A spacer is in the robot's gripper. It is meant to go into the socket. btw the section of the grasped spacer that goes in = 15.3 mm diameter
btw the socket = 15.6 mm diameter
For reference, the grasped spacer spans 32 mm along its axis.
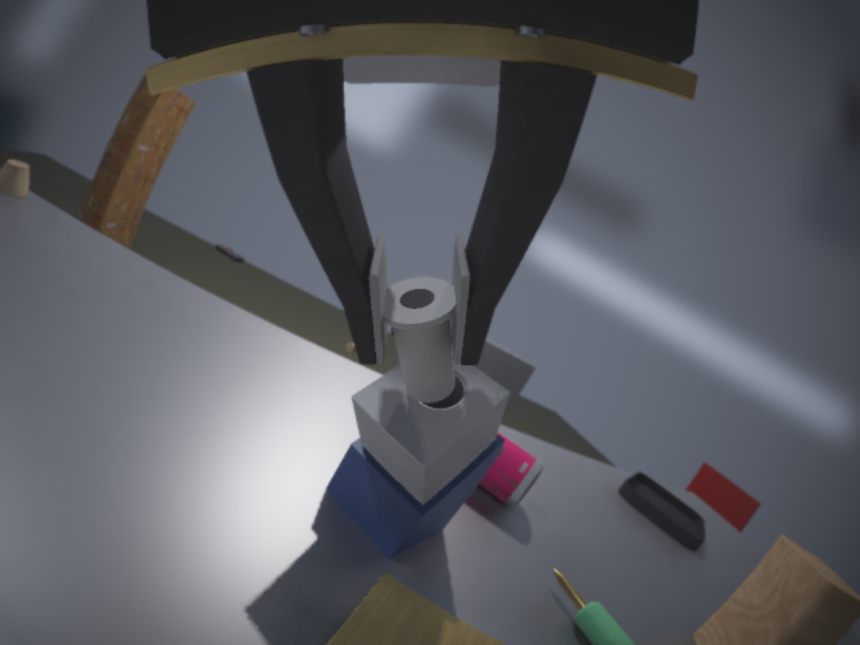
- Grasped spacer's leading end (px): (430, 383)
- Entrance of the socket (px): (439, 386)
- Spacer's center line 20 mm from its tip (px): (422, 333)
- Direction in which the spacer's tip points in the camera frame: [0.12, 0.79, 0.60]
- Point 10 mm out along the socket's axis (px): (441, 365)
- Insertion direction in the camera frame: [-0.01, 0.76, 0.65]
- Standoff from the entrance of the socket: 2 mm
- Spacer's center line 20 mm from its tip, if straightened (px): (432, 335)
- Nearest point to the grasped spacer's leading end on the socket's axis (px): (439, 382)
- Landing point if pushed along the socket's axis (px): (430, 388)

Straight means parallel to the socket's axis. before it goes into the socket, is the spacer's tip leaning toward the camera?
yes

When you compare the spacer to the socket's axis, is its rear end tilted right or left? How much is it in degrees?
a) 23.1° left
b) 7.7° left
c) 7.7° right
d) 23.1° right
b

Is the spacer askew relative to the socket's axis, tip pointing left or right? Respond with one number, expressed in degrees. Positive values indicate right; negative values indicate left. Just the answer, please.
7.7
